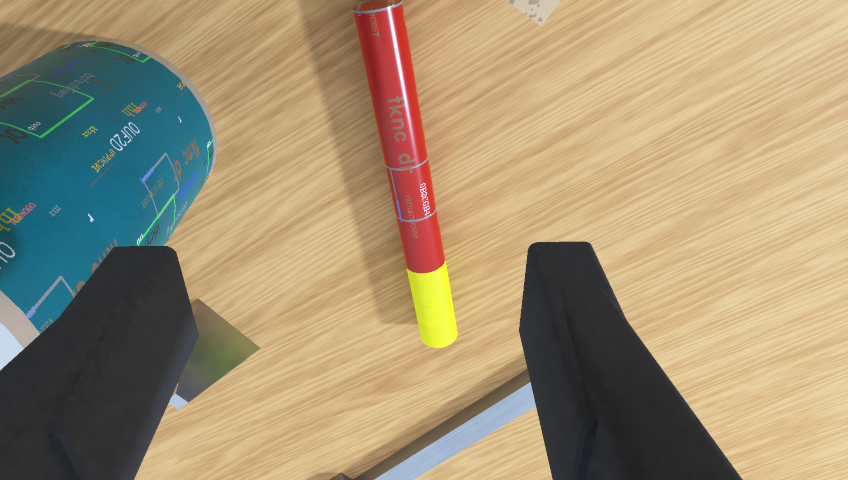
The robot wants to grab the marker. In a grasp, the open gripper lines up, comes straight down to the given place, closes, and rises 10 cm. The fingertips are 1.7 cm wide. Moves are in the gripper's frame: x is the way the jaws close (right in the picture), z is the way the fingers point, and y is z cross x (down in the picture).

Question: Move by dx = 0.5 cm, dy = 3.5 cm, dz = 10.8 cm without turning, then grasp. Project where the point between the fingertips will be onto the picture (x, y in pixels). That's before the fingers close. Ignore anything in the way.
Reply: (402, 182)

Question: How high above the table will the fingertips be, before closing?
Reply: 2.0 cm

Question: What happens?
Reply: The fingers miss it, and close on air.

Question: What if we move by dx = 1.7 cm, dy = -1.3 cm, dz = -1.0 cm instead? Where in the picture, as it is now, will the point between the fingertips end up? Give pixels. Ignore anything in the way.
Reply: (467, 260)

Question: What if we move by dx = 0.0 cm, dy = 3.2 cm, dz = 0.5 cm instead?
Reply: (368, 404)

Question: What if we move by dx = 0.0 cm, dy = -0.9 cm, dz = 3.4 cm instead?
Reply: (366, 154)

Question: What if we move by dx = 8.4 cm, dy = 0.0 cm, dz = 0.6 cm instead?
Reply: (838, 265)
